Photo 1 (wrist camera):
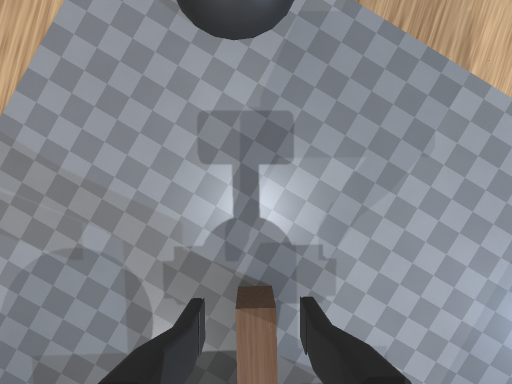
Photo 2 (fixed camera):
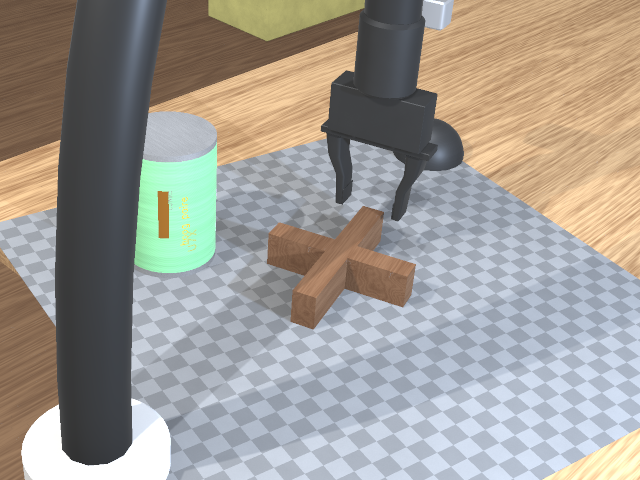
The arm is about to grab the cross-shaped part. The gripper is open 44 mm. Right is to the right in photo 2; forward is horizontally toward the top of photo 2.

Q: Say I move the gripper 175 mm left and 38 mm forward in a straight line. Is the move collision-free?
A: Yes
